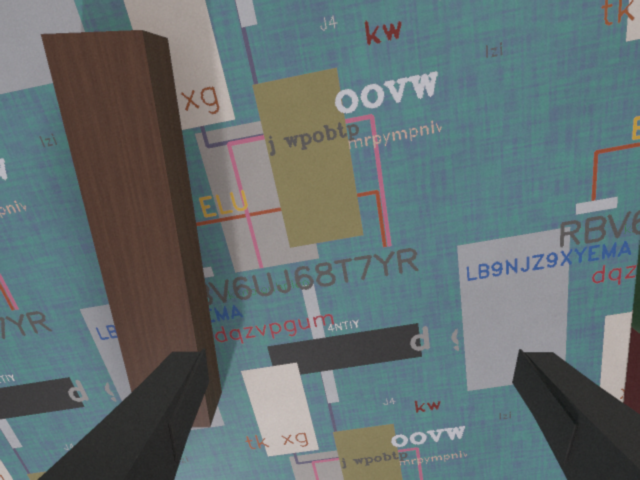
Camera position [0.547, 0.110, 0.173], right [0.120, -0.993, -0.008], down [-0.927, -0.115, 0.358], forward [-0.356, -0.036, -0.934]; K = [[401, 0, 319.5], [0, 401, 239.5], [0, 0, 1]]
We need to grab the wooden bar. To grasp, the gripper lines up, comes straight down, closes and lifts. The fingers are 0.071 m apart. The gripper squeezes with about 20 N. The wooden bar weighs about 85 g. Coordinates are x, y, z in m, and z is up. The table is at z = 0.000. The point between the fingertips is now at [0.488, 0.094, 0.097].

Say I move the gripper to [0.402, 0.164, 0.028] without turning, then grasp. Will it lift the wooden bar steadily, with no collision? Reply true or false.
false

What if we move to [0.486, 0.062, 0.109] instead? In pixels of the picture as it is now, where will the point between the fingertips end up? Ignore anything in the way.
[516, 426]

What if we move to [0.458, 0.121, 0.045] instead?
[264, 333]

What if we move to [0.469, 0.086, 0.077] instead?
[370, 377]

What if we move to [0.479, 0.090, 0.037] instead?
[354, 283]
